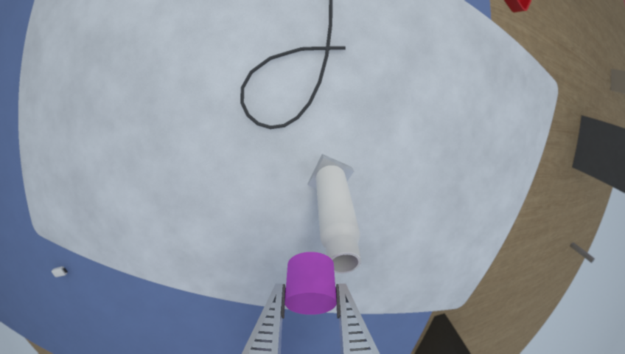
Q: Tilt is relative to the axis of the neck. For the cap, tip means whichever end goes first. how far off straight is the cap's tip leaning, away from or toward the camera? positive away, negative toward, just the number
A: -3°
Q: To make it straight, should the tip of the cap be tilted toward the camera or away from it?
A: The tip should be tilted 3° away from the camera.
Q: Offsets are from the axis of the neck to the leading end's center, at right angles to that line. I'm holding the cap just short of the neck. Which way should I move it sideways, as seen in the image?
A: Right.
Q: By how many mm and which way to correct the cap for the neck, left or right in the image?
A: 18.4 mm right
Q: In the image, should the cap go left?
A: No
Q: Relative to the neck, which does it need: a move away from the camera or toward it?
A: away
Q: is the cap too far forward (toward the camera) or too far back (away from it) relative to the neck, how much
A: too far forward, 9.4 mm
